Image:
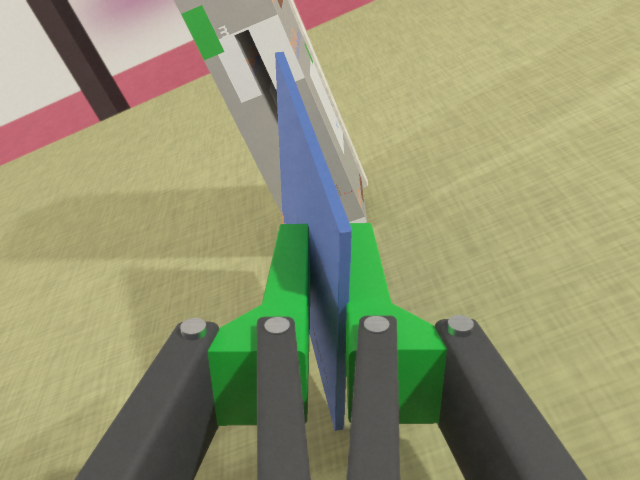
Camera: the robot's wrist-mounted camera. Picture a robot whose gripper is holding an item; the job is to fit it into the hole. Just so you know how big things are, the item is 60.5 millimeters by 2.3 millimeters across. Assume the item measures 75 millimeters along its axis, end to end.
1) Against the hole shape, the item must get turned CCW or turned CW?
CCW
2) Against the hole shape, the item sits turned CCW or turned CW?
CW
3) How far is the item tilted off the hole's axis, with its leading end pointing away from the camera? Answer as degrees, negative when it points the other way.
-7
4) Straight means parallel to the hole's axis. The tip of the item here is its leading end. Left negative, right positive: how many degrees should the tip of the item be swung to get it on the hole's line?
13°
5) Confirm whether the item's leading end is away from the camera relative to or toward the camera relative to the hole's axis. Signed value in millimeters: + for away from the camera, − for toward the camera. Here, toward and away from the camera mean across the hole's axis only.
1
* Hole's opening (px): x=285, y=128
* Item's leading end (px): x=283, y=150
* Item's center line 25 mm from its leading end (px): x=298, y=201
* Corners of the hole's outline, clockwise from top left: x=234, y=35, x=248, y=29, x=330, y=208, x=317, y=213
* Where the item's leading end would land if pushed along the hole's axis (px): x=285, y=130
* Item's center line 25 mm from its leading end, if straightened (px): x=278, y=191
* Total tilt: 14°
